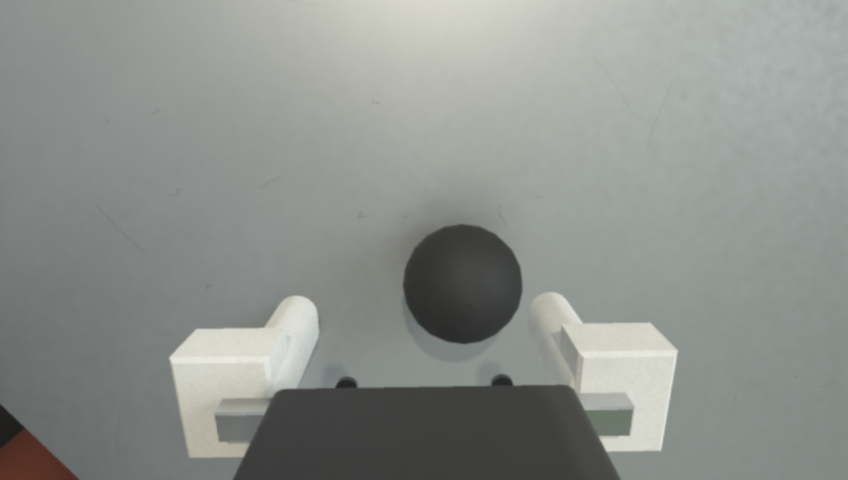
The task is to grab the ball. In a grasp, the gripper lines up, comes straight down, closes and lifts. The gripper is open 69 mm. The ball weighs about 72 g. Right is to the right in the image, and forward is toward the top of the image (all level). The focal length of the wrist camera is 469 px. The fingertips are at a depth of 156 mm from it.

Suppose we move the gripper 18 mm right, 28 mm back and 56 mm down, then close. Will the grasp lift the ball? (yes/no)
no

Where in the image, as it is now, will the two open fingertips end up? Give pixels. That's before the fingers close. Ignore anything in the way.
[387, 318] and [536, 316]

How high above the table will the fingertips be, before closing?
59 mm
